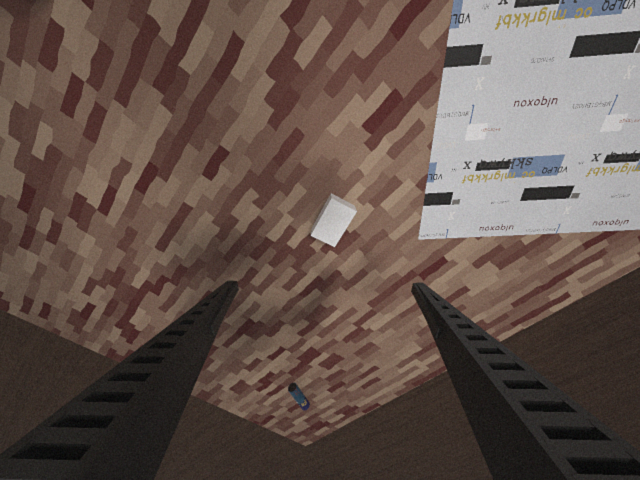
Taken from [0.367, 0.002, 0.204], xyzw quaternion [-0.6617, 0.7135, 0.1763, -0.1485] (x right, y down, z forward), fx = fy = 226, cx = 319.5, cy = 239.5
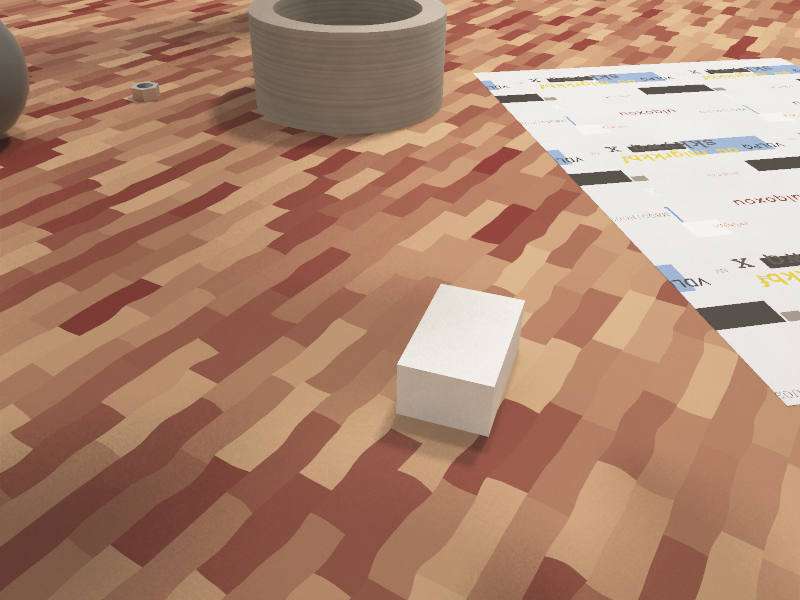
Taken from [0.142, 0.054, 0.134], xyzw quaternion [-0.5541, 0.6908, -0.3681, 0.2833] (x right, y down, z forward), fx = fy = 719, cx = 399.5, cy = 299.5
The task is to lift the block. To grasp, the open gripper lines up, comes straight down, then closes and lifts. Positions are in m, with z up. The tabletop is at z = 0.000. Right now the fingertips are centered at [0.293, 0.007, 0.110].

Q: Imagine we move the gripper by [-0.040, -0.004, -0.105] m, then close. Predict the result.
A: The fingers miss it, and close on air.
